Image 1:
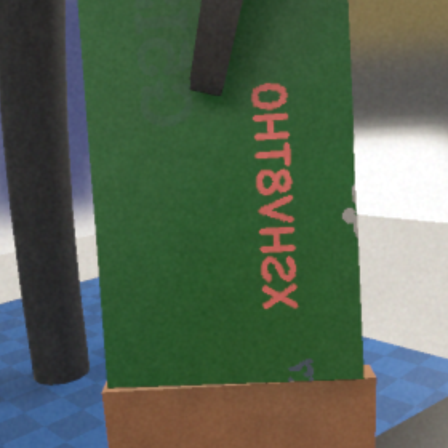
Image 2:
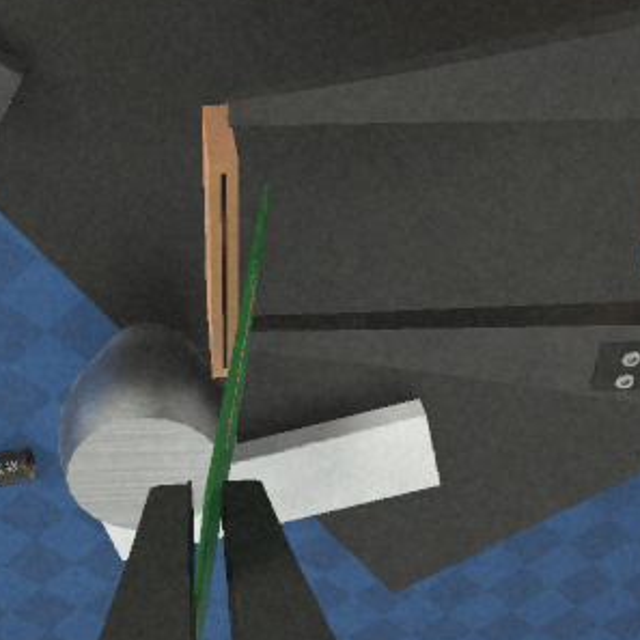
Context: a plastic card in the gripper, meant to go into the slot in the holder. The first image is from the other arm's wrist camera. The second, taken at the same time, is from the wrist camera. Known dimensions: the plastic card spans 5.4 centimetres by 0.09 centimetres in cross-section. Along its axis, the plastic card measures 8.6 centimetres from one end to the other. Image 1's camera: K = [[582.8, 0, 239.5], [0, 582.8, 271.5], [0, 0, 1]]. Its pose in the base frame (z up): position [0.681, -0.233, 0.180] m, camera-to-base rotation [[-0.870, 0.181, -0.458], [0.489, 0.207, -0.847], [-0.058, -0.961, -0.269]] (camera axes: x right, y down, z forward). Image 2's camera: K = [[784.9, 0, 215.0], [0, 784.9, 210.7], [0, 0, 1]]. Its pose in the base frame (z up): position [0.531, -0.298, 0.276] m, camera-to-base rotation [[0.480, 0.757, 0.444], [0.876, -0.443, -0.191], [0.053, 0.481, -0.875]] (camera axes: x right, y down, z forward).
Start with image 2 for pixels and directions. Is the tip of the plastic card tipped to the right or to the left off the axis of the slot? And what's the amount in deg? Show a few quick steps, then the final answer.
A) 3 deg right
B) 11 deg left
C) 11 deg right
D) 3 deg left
Tip at (254, 286)
50 mm back along its center line: (226, 442)
If it were straight, that would be at (281, 442)
The difference has a component of 54.3 px to the left
At about 5.61 px/mm, that's 54.3 / 5.61 = 9.7 mm
Its back end leans asin(9.7 / 50) = 11° that way, so its tip points to the right
So: C

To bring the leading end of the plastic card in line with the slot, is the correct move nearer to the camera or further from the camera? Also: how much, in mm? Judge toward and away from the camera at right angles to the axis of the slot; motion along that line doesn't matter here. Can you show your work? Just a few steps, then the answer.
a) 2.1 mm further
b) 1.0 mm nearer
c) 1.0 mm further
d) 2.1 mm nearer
Image 2: tip at (254, 286), slot at (224, 278)
Image 1: tip at (233, 383), slot at (239, 378)
Let g be the gap along the axis, d the offset away from image 2's camera, and s the offset to the right in image 2
s ≈ 6.7 mm
In image 2 it looks 2.7 mm out along the axis: 0.55 g + 0.84 d - 0.03 s = 2.7
In image 1 it looks -1.1 mm out along the axis: 0.9 g - 0.05 d - 0.43 s = -1.1
Solving: g = 2.1 mm, d = 2.1 mm
So: d

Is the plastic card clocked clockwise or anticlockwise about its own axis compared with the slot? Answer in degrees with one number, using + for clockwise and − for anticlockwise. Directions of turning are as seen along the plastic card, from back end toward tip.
+5

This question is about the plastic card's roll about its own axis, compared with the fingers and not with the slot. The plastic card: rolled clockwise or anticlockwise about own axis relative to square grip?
clockwise
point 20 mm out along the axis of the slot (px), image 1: (234, 292)
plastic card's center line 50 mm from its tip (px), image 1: (219, 142)
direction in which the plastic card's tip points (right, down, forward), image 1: [0.06, 1.00, 0.08]
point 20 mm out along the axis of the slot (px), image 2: (230, 329)
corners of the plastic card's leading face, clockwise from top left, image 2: (264, 189), (268, 189), (246, 370), (242, 370)
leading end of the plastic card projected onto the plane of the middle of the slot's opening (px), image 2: (253, 281)
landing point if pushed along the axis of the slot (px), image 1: (234, 393)

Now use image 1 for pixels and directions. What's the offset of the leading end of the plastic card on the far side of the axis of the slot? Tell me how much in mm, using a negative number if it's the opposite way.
-6.9

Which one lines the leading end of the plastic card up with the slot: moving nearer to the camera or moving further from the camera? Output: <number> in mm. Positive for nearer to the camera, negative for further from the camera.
-6.9
